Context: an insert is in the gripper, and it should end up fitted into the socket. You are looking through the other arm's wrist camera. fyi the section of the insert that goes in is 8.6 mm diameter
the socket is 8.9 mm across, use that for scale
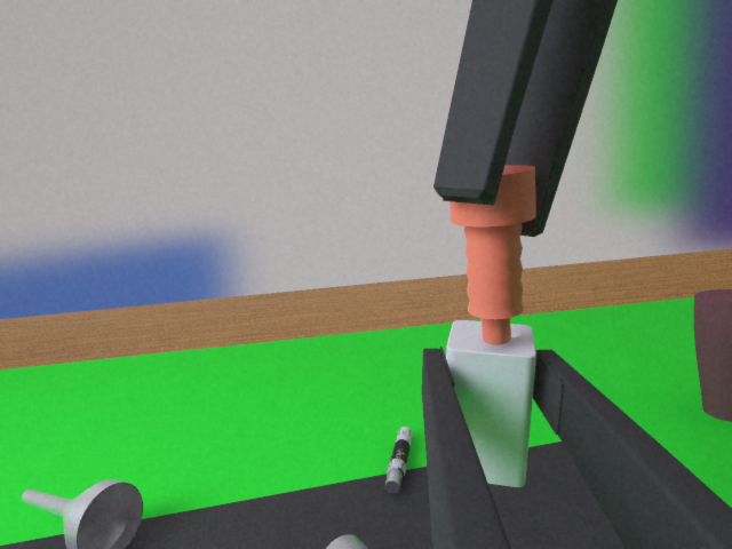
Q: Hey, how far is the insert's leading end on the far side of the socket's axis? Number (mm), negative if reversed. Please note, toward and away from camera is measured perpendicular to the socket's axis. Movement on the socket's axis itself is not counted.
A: -12.2
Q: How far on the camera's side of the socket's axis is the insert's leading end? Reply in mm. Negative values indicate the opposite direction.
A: 12.2
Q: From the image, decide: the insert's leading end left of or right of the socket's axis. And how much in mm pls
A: left, 3.0 mm
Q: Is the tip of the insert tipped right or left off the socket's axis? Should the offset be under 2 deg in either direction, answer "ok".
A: right
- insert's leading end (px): x=496, y=339
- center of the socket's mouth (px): x=507, y=332
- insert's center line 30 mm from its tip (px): x=493, y=242
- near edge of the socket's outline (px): x=506, y=337
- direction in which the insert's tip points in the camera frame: [0.10, 0.95, 0.28]
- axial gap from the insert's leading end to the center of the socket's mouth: 2.0 mm
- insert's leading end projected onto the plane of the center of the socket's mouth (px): x=496, y=345
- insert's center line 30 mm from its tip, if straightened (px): x=503, y=241
